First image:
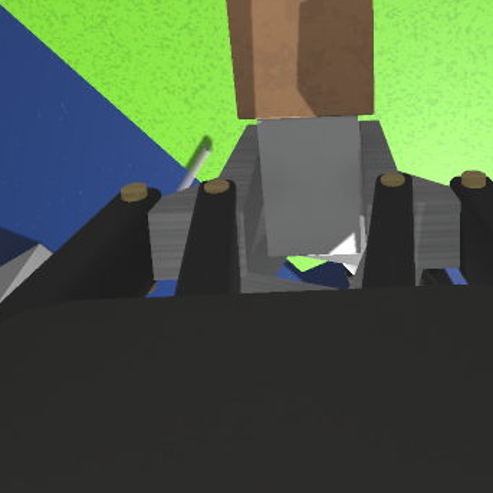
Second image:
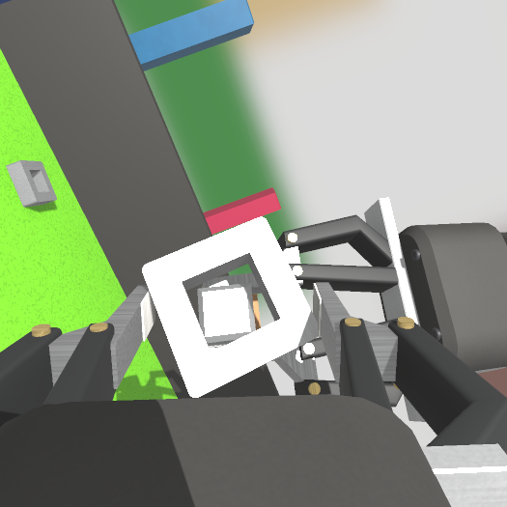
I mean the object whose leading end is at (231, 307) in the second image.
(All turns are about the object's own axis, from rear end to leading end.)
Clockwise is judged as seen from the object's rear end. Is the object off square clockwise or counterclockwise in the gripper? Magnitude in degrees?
Counterclockwise, 24.3 deg
